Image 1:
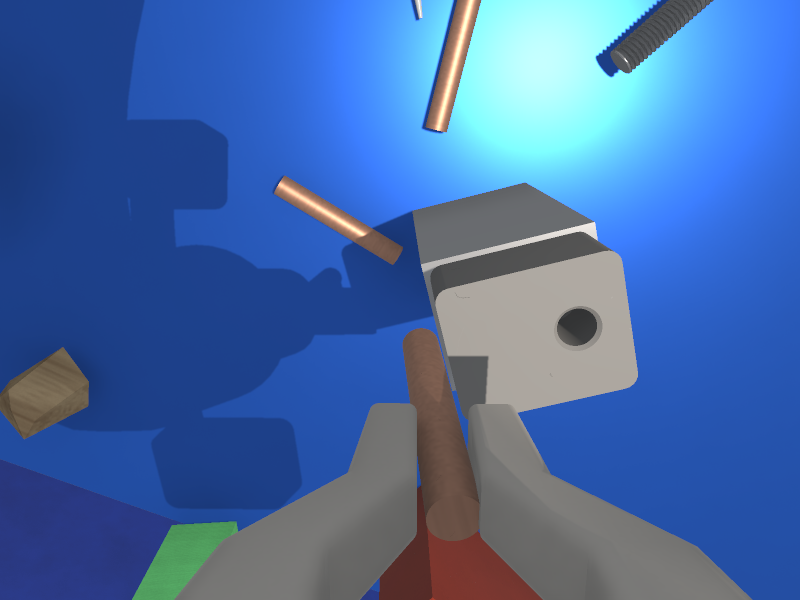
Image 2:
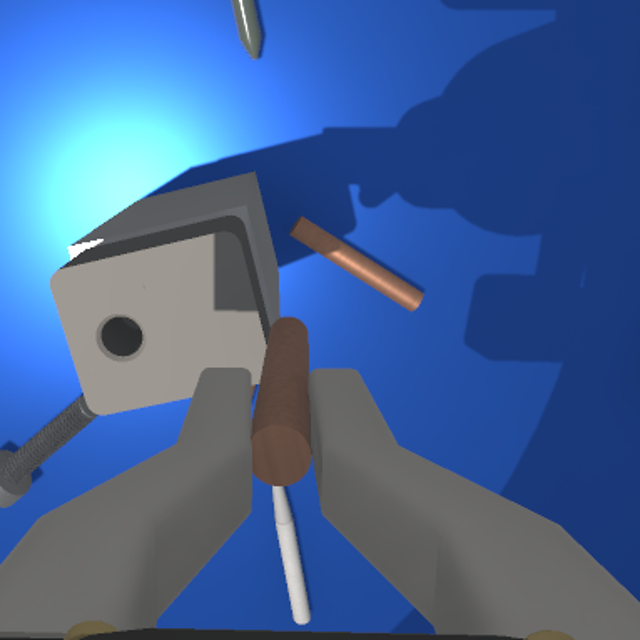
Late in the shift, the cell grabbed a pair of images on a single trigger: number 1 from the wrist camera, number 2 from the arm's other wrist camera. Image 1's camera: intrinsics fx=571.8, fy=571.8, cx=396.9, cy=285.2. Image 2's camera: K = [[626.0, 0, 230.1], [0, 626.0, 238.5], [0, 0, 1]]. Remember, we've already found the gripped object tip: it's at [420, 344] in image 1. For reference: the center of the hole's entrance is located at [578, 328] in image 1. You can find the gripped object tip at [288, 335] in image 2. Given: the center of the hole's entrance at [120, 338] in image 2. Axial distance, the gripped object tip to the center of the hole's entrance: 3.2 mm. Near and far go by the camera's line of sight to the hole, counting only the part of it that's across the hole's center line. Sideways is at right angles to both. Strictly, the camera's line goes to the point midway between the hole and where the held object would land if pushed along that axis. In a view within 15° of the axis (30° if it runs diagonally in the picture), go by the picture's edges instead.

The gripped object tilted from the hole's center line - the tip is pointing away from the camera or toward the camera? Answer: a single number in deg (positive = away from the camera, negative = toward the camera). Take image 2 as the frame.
3
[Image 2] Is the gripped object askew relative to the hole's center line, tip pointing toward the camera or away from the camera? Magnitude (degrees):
Away, 3 degrees
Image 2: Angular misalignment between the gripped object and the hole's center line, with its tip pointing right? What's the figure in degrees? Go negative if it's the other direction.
4
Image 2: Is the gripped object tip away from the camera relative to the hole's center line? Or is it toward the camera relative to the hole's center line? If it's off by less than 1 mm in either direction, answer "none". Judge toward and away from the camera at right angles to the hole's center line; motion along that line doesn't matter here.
Toward
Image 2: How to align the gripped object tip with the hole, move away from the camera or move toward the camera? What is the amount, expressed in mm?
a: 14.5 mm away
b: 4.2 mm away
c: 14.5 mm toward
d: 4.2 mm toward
a
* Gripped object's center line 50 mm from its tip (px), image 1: [446, 474]
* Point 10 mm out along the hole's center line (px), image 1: [590, 343]
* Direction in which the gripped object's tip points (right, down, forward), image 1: [-0.05, -0.36, 0.93]
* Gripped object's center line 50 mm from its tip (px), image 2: [281, 424]
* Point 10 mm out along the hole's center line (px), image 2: [110, 353]
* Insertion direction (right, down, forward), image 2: [0.07, -0.20, 0.98]
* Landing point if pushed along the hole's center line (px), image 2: [288, 330]
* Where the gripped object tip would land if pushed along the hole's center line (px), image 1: [419, 339]
